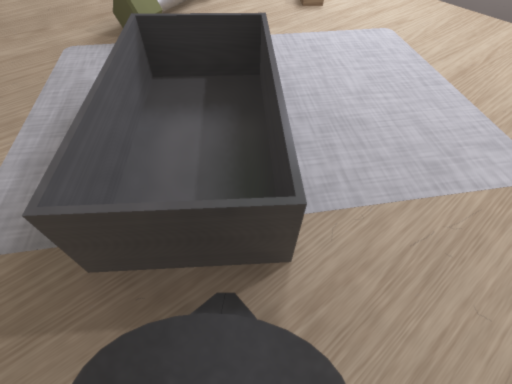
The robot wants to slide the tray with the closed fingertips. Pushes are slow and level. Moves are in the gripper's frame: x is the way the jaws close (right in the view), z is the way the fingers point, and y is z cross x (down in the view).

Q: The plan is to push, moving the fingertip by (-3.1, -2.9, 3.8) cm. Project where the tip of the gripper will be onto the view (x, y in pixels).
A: (173, 221)

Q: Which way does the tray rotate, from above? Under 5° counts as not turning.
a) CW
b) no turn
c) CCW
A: a

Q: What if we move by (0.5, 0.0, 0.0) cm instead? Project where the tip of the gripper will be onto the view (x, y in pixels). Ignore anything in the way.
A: (237, 308)

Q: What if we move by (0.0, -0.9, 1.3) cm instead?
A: (228, 276)

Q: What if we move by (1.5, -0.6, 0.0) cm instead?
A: (259, 295)

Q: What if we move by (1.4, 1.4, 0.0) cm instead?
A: (256, 332)

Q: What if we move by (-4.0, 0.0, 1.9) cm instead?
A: (151, 286)

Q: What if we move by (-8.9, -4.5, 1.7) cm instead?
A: (36, 206)
